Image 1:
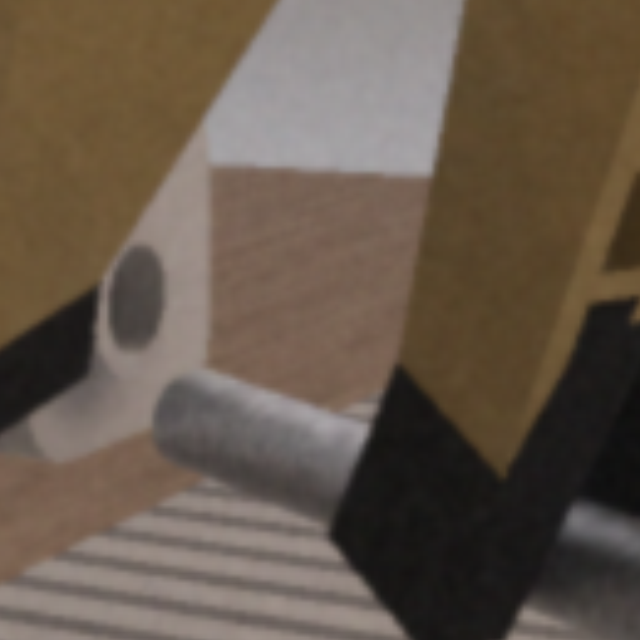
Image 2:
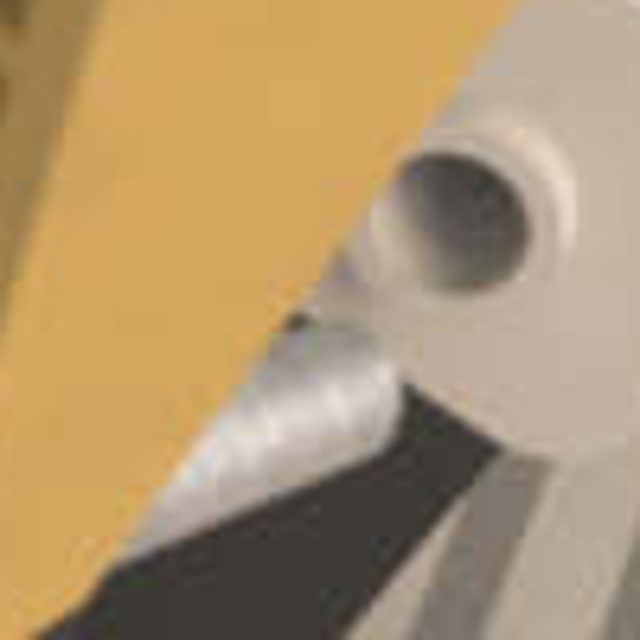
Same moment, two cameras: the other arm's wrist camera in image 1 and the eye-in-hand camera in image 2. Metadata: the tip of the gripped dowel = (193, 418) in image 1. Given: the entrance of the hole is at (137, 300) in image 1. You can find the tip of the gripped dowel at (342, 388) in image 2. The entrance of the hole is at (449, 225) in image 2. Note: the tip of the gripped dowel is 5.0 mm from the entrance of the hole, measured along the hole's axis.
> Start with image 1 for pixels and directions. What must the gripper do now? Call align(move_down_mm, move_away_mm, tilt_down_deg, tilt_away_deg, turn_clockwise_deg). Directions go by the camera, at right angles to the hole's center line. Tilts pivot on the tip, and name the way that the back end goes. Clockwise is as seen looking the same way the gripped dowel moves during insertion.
align(-8.6, -2.5, -7, 26, 0)
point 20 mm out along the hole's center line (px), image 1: (370, 323)
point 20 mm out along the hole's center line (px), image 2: (338, 436)
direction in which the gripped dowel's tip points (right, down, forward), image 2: [0.74, -0.37, 0.56]
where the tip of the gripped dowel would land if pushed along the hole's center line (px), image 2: (369, 339)
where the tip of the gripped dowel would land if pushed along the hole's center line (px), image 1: (139, 411)
